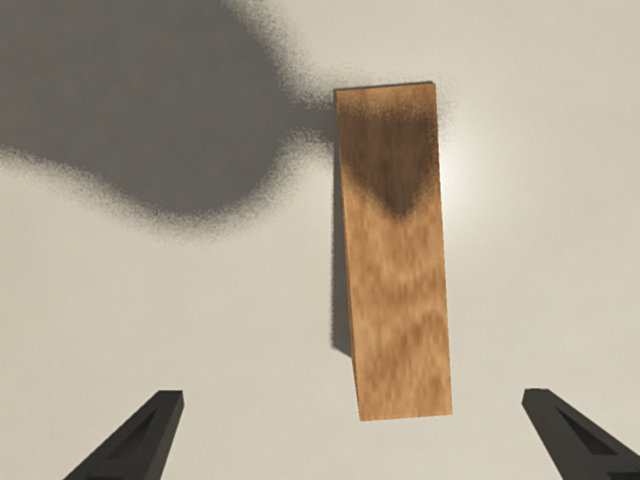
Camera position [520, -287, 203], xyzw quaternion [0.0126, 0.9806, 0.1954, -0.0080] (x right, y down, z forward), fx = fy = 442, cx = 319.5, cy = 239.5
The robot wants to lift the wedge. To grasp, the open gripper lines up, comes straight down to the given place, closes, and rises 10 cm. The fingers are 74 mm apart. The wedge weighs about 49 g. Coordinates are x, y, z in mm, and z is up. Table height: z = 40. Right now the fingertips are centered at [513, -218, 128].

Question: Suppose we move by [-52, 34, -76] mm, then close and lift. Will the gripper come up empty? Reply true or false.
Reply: true

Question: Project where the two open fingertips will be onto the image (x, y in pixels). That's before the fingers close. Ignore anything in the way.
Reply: [372, 324] and [552, 324]

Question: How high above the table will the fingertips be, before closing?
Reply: 11 mm
